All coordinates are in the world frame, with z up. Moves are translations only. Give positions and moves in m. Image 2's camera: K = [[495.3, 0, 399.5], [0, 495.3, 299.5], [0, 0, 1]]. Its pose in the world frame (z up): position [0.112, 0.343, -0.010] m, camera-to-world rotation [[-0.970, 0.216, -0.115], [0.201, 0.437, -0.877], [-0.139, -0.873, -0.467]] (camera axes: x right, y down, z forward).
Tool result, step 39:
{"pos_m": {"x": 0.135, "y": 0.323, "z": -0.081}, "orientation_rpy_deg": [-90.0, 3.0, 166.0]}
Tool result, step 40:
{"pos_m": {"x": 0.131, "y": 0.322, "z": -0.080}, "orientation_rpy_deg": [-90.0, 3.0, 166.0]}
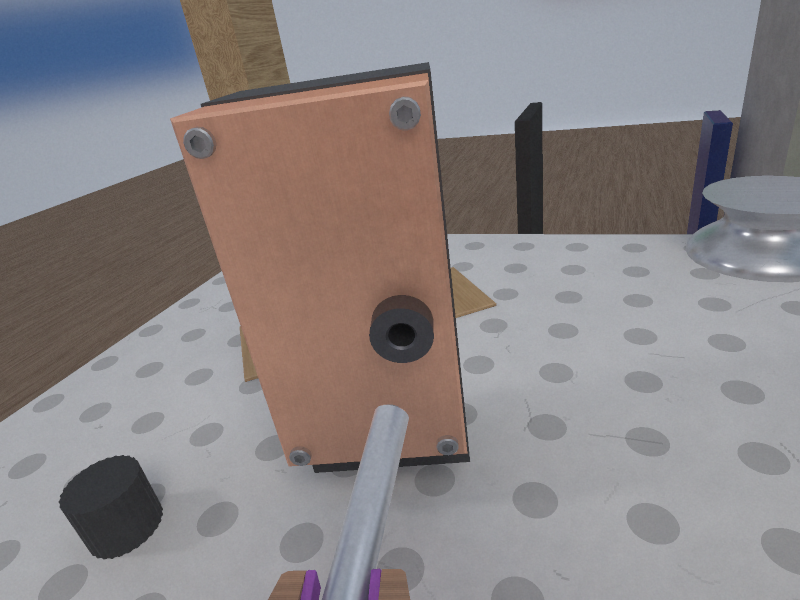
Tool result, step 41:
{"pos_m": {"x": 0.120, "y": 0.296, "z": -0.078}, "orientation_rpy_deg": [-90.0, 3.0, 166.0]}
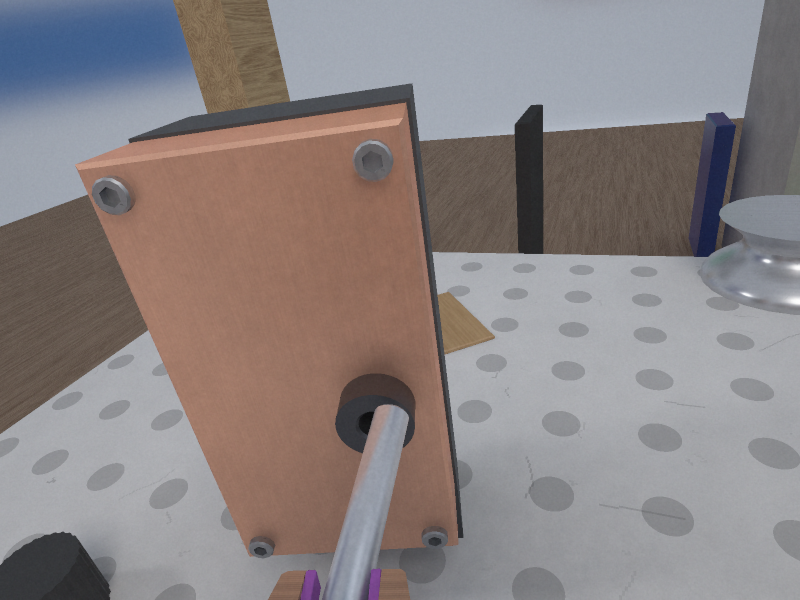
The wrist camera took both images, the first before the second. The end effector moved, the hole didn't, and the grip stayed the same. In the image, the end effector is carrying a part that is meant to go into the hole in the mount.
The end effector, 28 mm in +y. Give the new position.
{"x": 0.120, "y": 0.324, "z": -0.078}

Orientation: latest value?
[-90.0, 3.0, 166.0]
